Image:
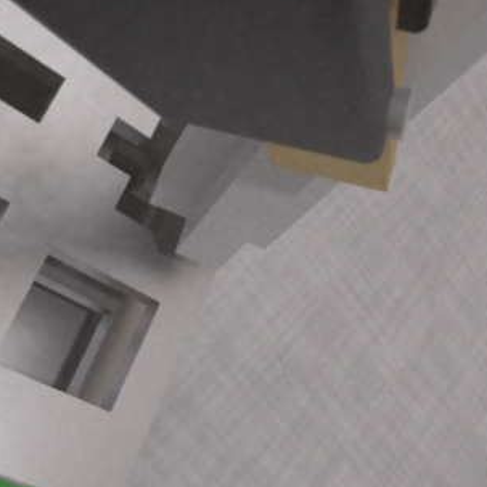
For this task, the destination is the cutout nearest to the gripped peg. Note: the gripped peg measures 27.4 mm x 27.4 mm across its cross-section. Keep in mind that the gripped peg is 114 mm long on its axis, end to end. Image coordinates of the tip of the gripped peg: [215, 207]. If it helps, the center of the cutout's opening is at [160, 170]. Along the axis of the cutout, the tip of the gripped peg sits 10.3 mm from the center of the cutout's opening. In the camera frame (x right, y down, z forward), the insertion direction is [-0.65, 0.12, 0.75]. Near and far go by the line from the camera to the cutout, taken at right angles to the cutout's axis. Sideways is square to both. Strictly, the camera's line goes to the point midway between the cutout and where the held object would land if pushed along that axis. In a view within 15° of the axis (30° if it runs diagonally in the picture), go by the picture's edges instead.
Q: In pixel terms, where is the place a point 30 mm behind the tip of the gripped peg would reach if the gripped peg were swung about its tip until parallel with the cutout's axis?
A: [290, 178]

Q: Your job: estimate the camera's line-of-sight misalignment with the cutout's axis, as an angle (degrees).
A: 29°

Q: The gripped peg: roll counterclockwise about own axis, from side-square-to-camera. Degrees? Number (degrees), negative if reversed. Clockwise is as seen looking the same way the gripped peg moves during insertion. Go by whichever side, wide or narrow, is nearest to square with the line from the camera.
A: 19

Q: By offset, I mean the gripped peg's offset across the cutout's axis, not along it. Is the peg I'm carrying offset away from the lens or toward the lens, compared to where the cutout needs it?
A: It's offset away from the lens.

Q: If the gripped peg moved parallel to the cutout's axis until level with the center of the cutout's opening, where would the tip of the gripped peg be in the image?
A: [193, 215]

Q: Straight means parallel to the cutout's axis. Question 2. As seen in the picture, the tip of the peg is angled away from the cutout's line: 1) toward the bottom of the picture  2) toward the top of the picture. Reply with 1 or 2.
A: 1

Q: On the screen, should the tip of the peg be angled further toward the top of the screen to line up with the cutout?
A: Yes

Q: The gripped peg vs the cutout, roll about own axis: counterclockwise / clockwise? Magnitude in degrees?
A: Counterclockwise, 4°

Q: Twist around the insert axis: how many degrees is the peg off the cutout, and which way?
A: 4°, counterclockwise

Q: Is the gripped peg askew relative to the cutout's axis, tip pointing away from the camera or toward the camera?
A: Away

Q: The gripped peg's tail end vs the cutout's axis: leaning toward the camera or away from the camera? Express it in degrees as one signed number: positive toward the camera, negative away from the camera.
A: 6
